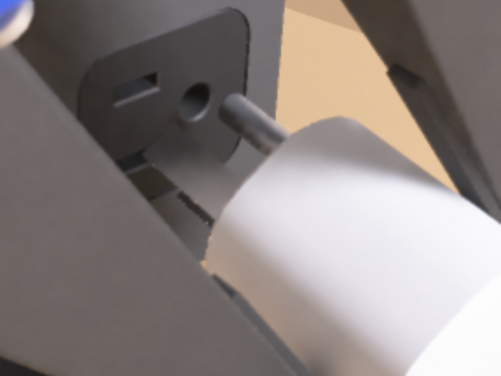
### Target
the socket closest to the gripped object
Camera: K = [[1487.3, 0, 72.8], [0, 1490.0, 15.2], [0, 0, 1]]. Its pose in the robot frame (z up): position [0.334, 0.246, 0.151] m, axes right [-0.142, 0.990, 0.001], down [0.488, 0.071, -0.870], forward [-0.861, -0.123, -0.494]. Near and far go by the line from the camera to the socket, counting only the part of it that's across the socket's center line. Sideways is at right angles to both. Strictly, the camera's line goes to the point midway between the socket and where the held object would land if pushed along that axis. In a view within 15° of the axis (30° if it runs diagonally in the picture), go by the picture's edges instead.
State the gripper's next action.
Swing the gripped object's rear end 3 degrees toward the top of the picture and 2 degrees to the near side, pivoting on its tip. Turn it 34 degrees clockwise, as seen from its rear end. Shift the gripped object 0.6 mm toward the bottom of the picture. Then push it straight in.
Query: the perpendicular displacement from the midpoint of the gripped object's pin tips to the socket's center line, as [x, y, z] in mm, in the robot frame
[0.5, -0.6, -0.1]
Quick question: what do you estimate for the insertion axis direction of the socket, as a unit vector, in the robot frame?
[-0.73, -0.68, 0.00]
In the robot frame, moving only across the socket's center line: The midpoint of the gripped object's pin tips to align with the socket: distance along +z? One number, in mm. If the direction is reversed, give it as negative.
-0.1
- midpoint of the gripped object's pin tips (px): (200, 135)
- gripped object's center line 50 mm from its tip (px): (461, 351)
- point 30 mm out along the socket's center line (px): (305, 218)
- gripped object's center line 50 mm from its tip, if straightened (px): (467, 330)
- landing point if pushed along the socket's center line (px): (169, 112)
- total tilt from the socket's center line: 4 degrees
